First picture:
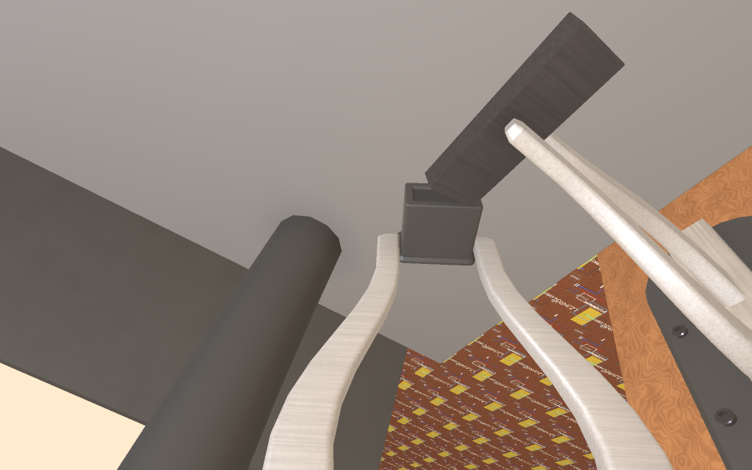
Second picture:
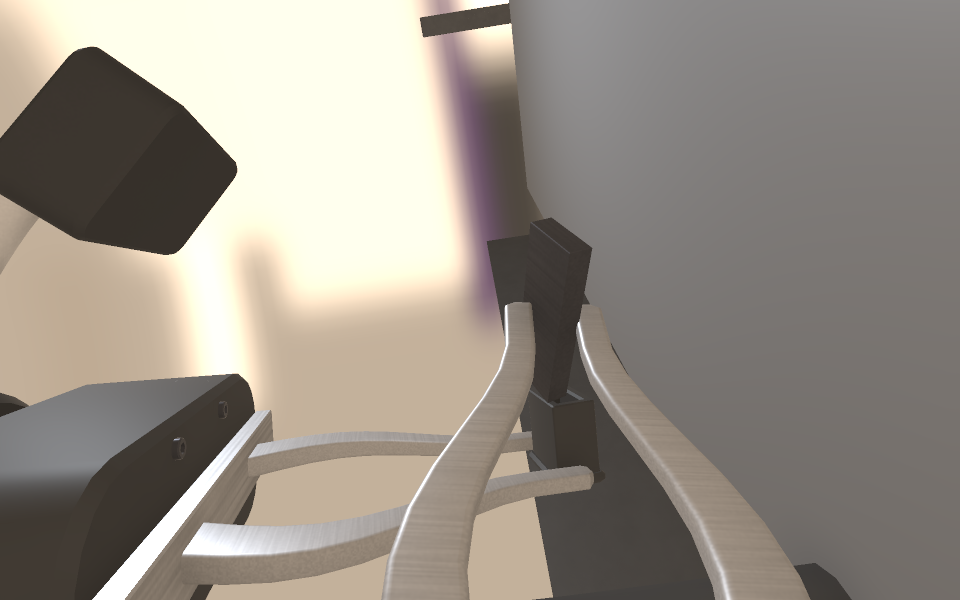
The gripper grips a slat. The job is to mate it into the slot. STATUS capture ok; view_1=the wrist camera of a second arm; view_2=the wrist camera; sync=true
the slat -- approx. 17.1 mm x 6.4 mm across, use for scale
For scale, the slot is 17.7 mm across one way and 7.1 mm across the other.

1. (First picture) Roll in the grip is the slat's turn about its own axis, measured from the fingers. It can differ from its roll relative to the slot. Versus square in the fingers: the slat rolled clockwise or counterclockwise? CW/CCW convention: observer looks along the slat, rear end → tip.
Counterclockwise
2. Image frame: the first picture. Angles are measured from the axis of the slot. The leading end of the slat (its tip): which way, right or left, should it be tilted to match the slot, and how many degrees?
Right, 33°
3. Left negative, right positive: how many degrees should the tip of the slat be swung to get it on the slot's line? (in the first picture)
33°
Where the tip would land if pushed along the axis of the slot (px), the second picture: x=542, y=396
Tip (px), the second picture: x=541, y=380
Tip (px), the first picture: x=448, y=190
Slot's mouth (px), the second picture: x=558, y=393
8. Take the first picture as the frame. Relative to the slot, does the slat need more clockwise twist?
Yes.
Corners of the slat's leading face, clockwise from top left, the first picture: x=424, y=173, x=465, y=193, x=471, y=207, x=429, y=188
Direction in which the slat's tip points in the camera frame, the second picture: [-0.02, 0.81, 0.59]
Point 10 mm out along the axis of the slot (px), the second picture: x=555, y=361
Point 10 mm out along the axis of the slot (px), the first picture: x=447, y=166
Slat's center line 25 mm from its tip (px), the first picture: x=512, y=125
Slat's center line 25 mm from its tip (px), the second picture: x=549, y=315
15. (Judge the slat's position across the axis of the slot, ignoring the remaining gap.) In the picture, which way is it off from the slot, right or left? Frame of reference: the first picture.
right
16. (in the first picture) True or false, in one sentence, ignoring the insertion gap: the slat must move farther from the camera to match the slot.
True, it must move farther from the camera.
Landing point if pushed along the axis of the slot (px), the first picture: x=446, y=204
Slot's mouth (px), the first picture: x=442, y=194
